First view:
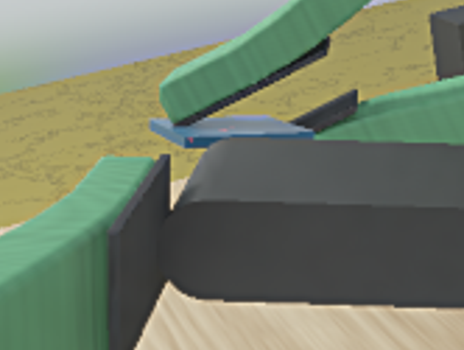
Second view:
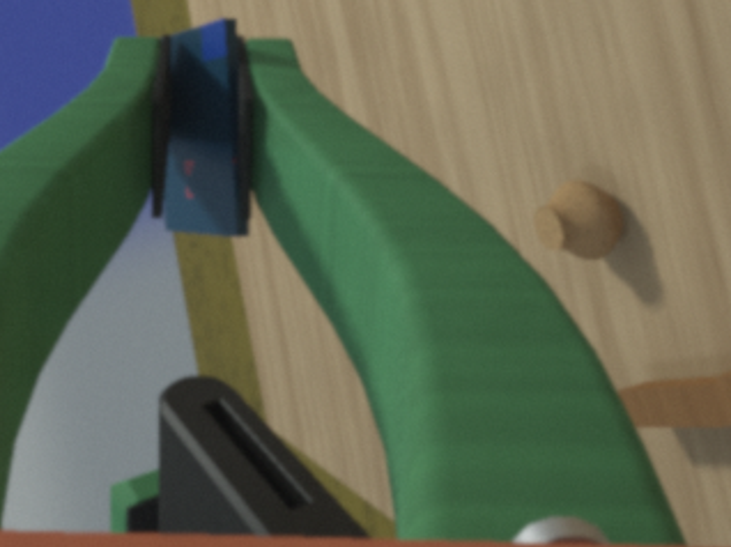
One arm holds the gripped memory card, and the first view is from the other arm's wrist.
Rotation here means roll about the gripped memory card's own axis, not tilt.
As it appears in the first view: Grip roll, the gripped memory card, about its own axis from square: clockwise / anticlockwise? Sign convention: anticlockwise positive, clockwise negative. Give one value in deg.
-28
